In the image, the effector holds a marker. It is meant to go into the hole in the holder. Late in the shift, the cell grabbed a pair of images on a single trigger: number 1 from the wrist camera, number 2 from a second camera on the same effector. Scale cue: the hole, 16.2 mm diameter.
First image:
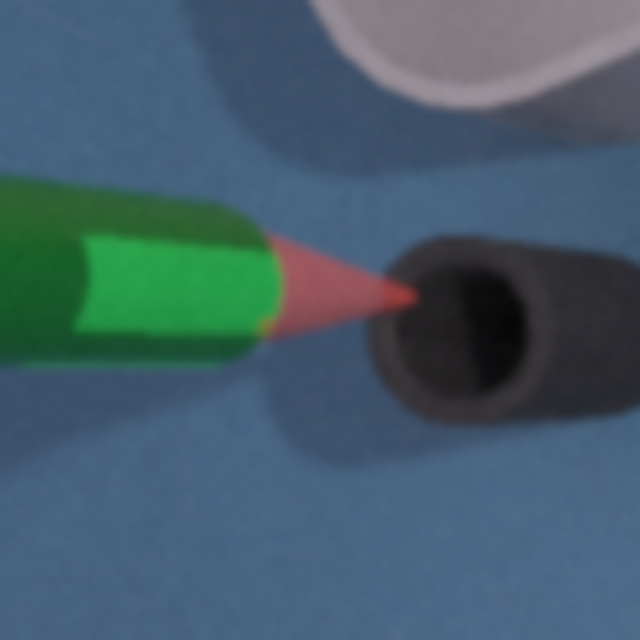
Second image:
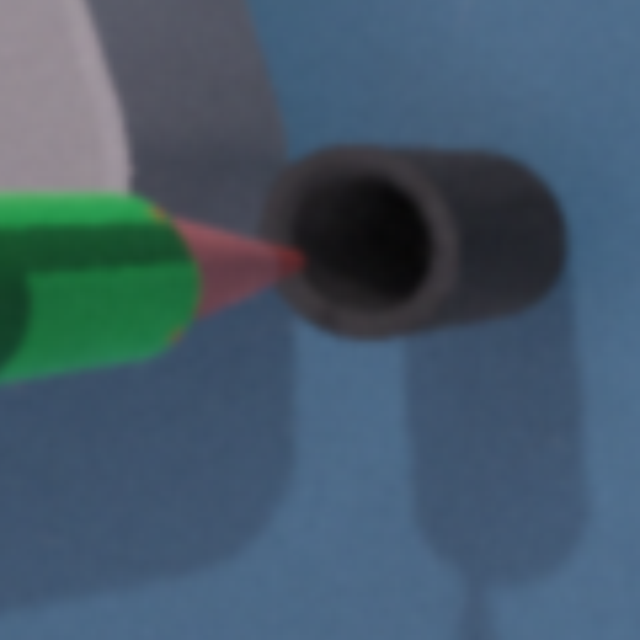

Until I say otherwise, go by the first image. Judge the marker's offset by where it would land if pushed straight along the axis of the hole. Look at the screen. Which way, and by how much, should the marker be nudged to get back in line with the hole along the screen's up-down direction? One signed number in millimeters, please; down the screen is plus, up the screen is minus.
+3.5 mm
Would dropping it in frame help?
Yes
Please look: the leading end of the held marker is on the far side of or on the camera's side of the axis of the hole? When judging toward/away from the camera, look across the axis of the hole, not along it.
Far side
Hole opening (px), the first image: (457, 330)
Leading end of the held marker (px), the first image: (408, 297)
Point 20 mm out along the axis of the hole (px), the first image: (355, 327)
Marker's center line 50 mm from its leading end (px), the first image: (76, 276)
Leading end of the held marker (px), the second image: (298, 261)
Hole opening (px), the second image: (357, 244)
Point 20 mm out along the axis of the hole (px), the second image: (267, 250)
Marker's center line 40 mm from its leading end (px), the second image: (74, 280)
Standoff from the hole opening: 5.8 mm
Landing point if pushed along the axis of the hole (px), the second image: (323, 259)
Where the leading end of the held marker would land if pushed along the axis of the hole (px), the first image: (436, 299)
